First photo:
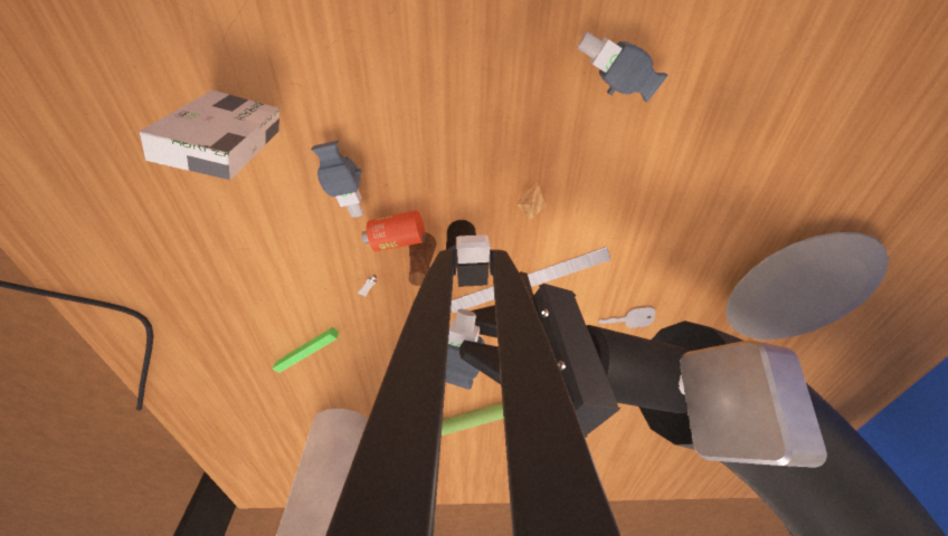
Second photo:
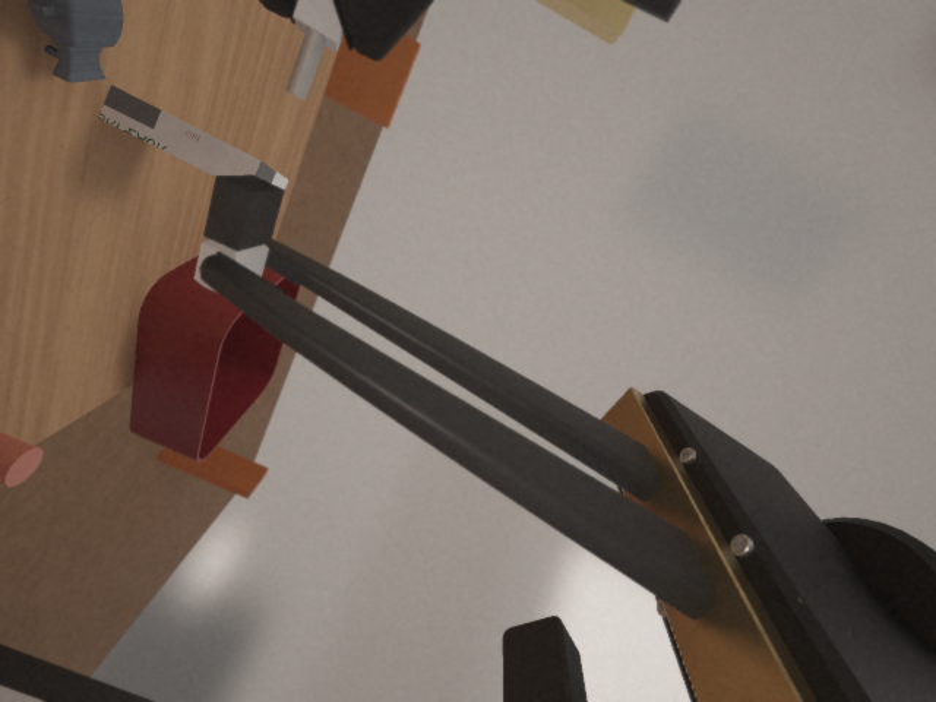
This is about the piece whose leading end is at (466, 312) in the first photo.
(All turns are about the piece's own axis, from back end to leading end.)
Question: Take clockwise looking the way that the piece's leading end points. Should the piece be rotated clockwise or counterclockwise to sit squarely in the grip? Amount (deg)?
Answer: 22.1° clockwise
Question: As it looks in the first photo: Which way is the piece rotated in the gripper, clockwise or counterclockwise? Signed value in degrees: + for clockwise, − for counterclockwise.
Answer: +22.1
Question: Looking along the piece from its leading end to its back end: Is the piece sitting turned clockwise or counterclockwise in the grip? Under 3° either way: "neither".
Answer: clockwise
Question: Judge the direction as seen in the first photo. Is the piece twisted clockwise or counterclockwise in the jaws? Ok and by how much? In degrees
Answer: 22.1° clockwise
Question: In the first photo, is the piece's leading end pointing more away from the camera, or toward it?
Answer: toward
